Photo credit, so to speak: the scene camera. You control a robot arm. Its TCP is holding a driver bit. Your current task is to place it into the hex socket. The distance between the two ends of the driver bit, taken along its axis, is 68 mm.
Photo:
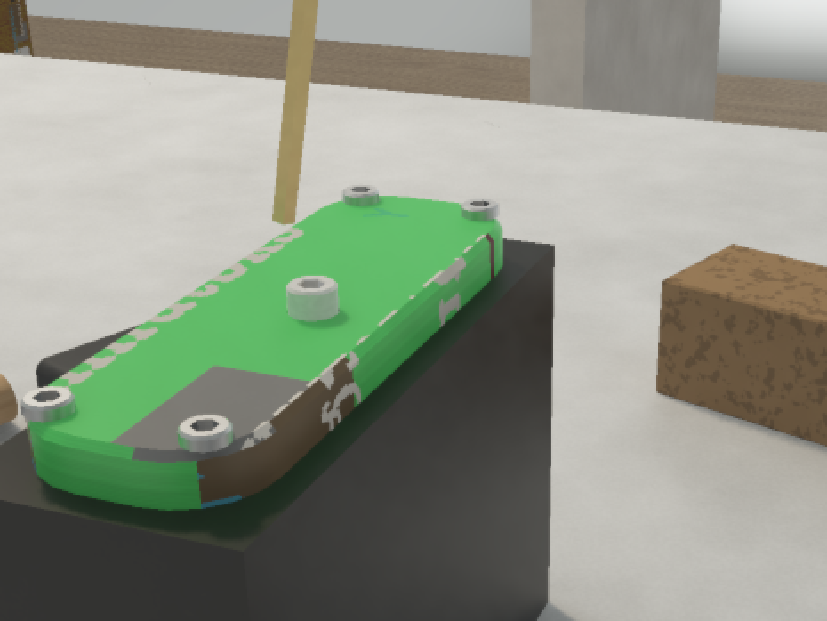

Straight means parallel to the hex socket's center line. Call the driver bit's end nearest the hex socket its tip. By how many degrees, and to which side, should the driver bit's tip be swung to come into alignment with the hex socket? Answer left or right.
9 degrees, right
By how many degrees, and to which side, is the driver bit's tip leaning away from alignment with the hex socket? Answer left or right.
9 degrees, left
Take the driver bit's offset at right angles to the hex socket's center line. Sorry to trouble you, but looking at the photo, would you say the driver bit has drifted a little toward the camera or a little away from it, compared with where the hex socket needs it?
toward
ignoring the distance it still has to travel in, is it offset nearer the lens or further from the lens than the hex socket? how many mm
nearer the lens, 7.6 mm
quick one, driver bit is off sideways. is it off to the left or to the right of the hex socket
to the left
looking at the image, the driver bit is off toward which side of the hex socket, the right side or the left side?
the left side
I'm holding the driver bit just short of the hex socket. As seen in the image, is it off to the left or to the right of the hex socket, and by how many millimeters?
To the left, 3.1 mm
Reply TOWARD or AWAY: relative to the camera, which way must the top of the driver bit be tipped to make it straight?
AWAY
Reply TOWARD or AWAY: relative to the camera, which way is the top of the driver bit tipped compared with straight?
TOWARD
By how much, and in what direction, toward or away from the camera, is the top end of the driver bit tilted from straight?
8° toward the camera
